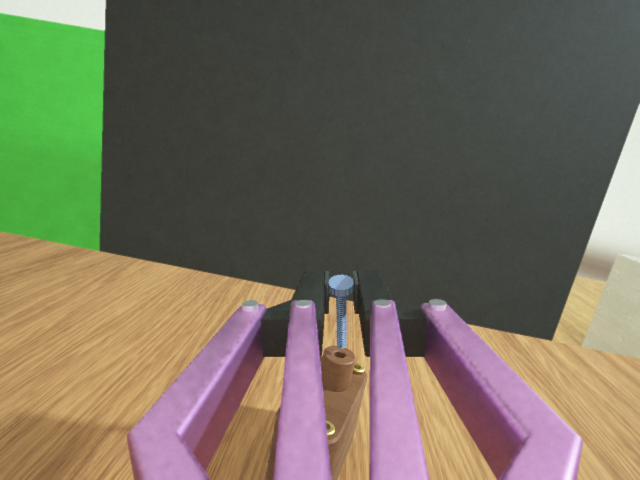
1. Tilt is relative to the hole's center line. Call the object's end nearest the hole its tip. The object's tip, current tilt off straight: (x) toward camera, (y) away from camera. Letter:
y

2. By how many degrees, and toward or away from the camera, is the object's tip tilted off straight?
17 degrees, away from the camera.

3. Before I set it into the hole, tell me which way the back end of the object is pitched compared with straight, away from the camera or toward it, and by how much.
Toward the camera by 17°

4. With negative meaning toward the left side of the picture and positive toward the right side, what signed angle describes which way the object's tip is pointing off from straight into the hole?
+9°

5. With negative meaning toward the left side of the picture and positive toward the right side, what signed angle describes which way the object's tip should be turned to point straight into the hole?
-9°
